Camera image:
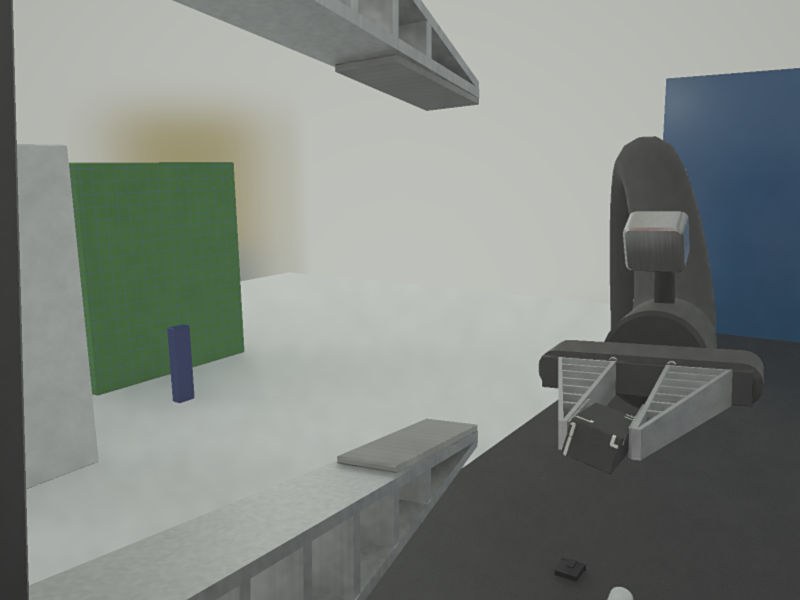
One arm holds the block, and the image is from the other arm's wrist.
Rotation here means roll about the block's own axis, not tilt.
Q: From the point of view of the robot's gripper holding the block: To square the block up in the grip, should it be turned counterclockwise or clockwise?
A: clockwise

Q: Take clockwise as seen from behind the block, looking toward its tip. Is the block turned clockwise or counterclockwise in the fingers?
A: counterclockwise

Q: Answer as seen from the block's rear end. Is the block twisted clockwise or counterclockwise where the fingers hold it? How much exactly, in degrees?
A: 16° counterclockwise

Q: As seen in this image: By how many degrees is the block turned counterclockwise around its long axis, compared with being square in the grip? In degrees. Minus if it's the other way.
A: -16
